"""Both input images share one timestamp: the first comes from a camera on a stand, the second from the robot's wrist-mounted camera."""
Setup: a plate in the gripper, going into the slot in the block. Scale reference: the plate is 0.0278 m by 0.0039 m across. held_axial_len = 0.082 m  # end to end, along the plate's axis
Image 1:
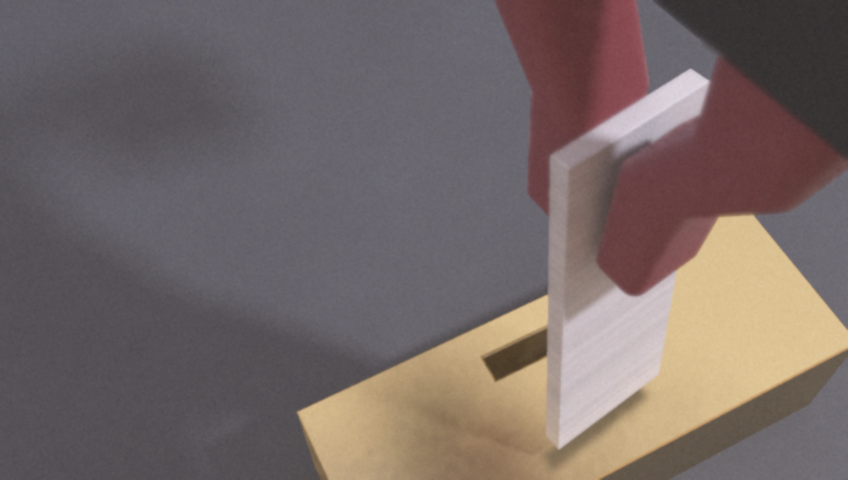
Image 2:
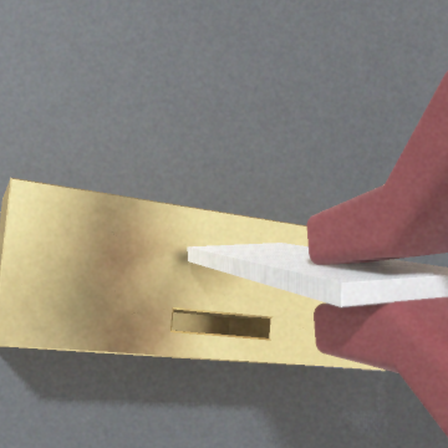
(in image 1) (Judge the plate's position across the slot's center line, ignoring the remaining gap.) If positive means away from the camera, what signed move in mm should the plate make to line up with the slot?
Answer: +14 mm

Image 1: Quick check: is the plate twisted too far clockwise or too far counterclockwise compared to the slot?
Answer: counterclockwise

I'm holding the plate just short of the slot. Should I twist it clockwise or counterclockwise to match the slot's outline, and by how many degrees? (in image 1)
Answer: Clockwise, 9.9 degrees.

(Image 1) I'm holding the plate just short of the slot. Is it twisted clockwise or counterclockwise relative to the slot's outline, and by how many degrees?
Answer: Counterclockwise, 9.9 degrees.

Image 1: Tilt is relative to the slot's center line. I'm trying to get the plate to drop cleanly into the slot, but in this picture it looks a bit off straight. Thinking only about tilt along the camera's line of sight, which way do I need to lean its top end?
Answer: Toward the camera

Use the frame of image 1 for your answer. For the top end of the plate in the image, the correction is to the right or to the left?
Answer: right

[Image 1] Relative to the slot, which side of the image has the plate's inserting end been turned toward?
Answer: Right

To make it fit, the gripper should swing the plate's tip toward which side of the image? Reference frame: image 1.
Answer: Left

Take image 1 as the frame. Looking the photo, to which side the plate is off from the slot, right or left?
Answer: Right

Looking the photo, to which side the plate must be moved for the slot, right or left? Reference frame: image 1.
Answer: Left
